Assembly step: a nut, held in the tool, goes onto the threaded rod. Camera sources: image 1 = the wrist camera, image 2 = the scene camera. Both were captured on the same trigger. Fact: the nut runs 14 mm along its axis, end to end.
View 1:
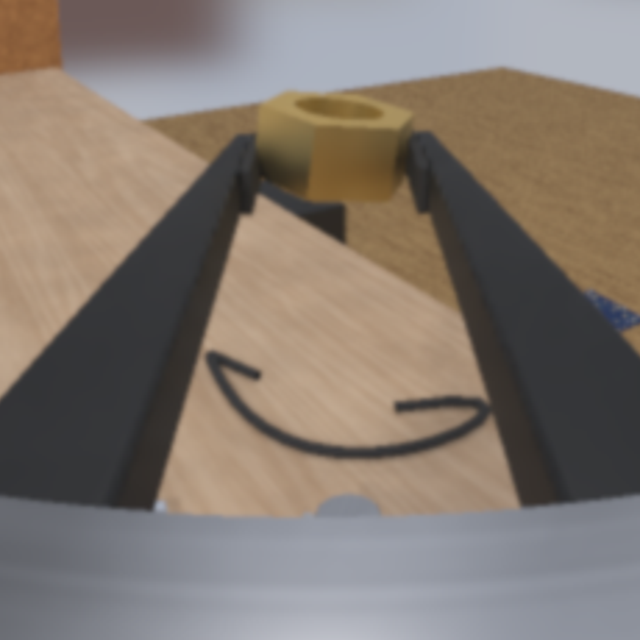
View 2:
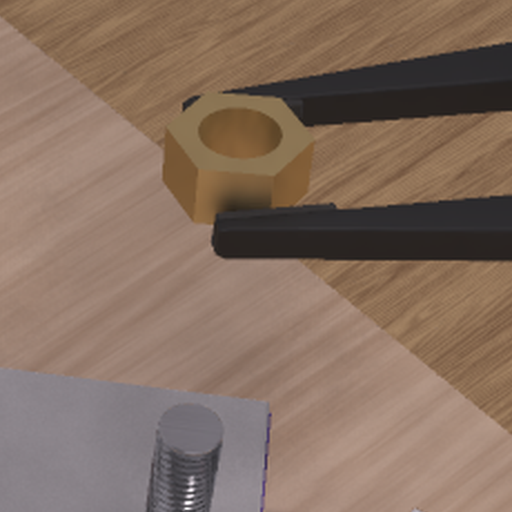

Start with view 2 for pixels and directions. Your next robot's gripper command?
Swing the nut's top 2.9° to the right and 7.0° nearer to the camera, pivoting on its bottom. Shift the nut 0.6 mm to the left and 3.3 mm further from the camera. Then push it straight on.
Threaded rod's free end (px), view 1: [348, 513]
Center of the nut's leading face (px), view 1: [330, 178]
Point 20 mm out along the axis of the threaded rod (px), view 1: [348, 448]
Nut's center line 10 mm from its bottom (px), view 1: [337, 127]
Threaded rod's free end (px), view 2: [191, 427]
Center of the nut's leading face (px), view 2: [234, 187]
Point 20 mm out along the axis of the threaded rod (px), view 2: [200, 373]
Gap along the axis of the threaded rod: 82.8 mm
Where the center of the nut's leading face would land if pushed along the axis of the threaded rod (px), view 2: [192, 438]
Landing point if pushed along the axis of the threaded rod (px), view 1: [334, 512]

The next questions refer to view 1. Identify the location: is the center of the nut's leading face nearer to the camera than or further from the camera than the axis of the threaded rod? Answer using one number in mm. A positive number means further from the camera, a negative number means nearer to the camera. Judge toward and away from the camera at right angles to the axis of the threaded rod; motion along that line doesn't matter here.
0.4

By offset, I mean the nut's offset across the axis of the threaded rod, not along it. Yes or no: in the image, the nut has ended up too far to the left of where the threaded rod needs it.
Yes

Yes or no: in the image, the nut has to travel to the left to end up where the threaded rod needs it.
No
